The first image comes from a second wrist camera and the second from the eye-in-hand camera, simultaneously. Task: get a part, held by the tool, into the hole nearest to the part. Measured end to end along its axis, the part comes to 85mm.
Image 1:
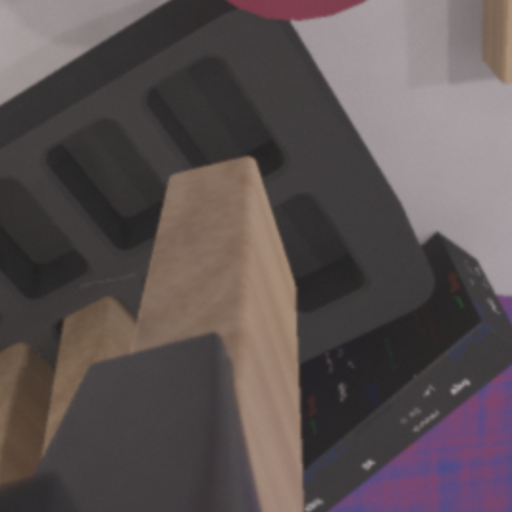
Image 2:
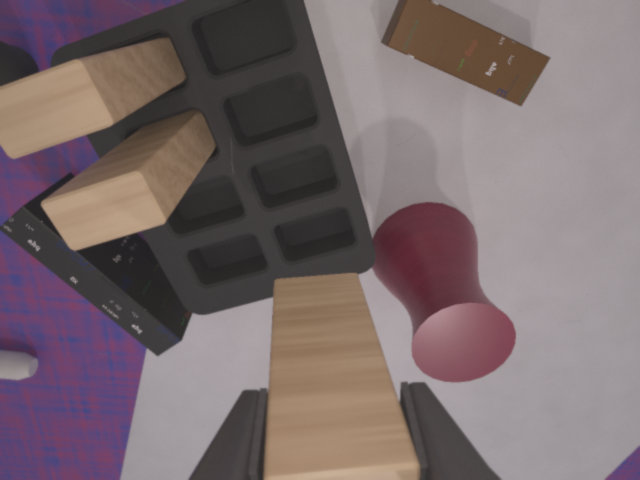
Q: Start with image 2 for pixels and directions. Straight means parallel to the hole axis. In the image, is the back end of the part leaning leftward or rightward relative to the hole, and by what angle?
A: Rightward, 3.4°
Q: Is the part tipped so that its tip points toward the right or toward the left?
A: Its tip points toward the left.
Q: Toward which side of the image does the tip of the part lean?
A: Left
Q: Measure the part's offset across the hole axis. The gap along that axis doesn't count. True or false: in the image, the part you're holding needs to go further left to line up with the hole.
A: True
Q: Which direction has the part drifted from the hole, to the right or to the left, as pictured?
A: It has drifted to the right.
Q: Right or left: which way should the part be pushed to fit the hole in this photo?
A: It should be pushed to the left.
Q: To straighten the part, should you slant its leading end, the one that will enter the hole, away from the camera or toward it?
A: toward
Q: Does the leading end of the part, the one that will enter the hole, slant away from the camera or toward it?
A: away
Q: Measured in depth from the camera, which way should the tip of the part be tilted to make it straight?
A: Toward the camera
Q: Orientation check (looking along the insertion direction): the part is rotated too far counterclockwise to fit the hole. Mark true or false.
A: False
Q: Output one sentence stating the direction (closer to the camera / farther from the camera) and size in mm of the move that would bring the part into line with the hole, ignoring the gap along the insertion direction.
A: Move it 1.4 mm closer to the camera.
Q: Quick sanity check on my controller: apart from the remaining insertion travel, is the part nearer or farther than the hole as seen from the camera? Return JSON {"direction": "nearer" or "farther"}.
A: {"direction": "farther"}
